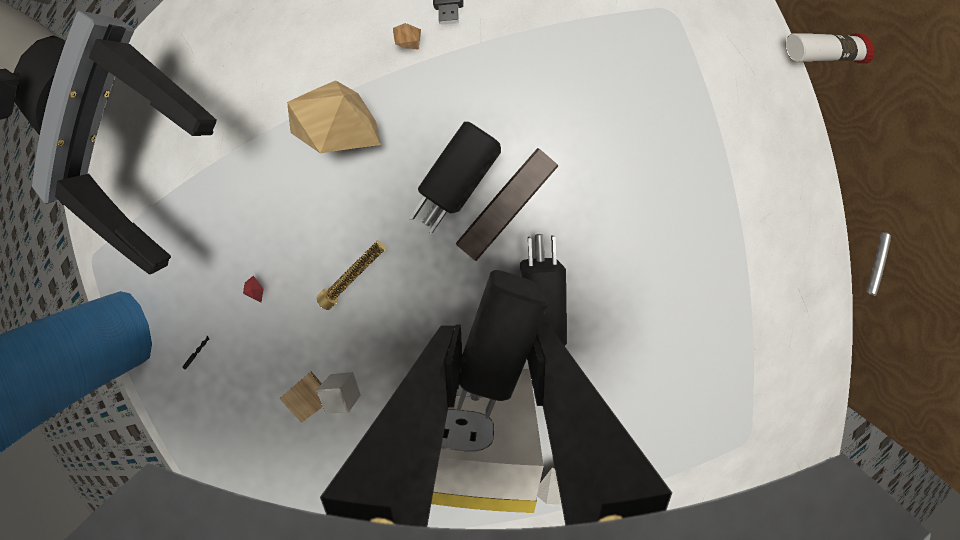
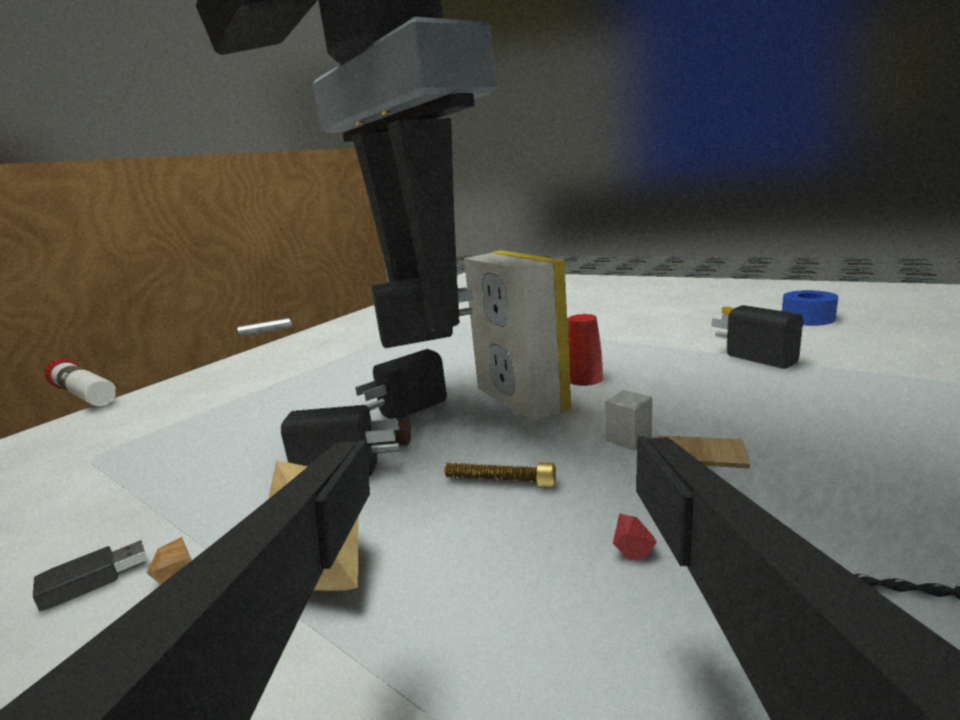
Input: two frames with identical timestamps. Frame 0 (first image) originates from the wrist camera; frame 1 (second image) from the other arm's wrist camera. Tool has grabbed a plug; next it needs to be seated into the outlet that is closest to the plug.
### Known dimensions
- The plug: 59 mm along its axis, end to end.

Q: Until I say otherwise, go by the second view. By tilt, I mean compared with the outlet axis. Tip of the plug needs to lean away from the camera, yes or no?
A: Yes

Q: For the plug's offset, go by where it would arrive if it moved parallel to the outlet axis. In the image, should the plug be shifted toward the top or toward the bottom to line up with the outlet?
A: Toward the bottom

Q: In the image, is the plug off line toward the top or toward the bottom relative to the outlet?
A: Toward the top

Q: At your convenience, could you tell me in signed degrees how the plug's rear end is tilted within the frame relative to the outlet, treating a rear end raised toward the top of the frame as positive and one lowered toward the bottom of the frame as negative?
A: +3°

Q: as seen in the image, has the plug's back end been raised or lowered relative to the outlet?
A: it's been raised.

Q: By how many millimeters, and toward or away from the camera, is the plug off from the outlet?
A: 4.7 mm away from the camera.

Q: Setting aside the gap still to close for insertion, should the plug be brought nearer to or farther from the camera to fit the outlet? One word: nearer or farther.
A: nearer

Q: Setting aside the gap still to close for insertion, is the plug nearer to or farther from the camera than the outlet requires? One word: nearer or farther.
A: farther
